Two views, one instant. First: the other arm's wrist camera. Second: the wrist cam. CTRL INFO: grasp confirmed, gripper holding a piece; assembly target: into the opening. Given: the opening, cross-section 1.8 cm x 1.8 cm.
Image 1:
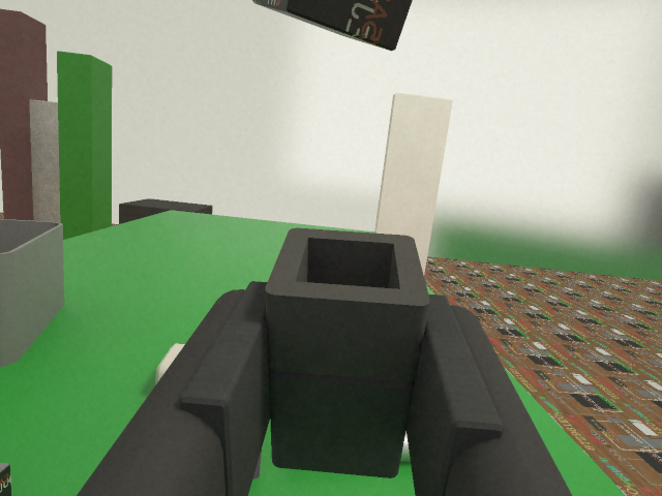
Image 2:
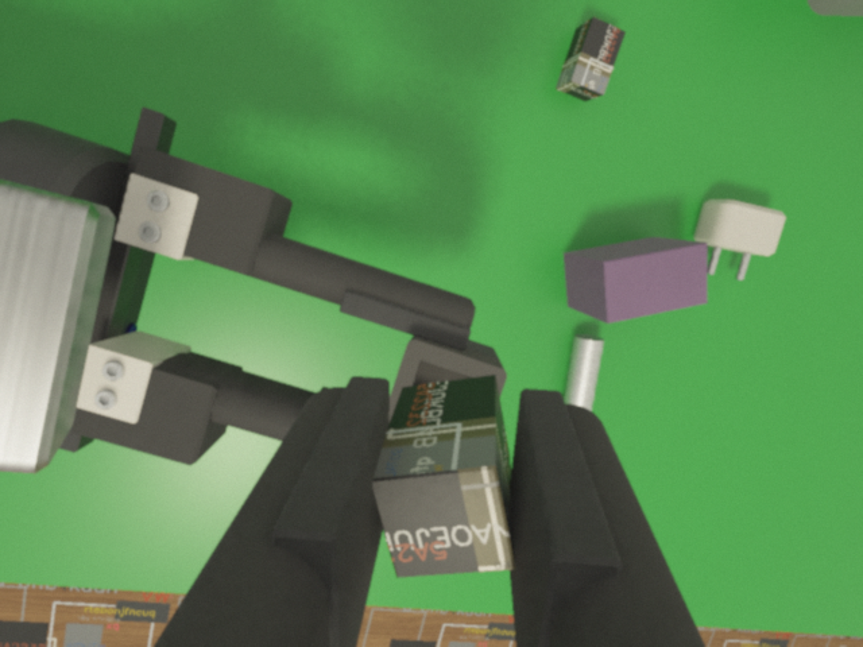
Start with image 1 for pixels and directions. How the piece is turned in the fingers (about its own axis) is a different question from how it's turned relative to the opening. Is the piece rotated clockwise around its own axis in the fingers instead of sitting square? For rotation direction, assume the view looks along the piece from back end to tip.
no
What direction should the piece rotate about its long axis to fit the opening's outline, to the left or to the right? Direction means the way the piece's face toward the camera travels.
left
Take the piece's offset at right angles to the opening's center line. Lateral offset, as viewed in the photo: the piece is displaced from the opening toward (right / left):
Left
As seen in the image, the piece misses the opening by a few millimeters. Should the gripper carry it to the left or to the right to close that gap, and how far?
To the right, 7 mm
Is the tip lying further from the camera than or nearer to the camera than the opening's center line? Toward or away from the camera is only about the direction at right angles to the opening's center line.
further
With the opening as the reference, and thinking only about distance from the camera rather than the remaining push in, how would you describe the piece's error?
Further from the camera than the target
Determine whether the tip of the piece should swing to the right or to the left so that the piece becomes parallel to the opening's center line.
right
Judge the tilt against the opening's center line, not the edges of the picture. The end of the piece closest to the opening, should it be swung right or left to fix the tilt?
It should be swung right.
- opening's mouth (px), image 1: (349, 260)
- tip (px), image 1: (320, 26)
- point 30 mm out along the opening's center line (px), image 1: (361, 91)
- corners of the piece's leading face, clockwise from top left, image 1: (251, 2), (285, 11), (394, 52), (345, 36)
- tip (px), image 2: (457, 421)
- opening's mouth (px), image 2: (442, 403)
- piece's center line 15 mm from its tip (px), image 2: (450, 468)
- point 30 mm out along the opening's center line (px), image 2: (438, 437)
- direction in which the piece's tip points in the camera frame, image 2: [0.11, -0.35, 0.93]
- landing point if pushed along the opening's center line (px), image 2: (457, 381)
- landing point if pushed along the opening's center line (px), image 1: (314, 253)
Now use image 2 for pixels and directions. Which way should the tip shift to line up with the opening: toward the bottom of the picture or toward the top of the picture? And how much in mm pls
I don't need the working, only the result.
6 mm down
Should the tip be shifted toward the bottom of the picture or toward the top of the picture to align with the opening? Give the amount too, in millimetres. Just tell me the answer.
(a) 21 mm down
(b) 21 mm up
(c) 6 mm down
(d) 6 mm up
c
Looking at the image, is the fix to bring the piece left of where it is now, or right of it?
The fix is to bring it left.
